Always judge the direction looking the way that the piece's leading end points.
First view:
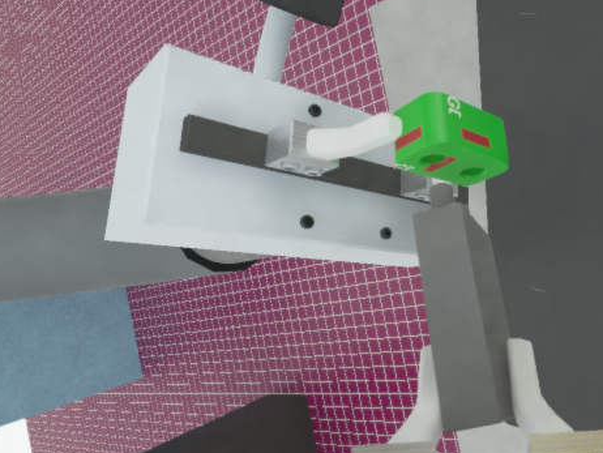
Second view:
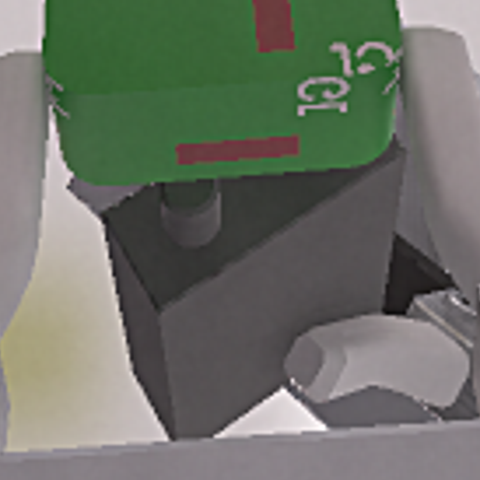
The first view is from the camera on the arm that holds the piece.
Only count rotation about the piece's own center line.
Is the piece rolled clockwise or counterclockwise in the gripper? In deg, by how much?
counterclockwise, 14.4 degrees
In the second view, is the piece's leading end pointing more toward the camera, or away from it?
toward
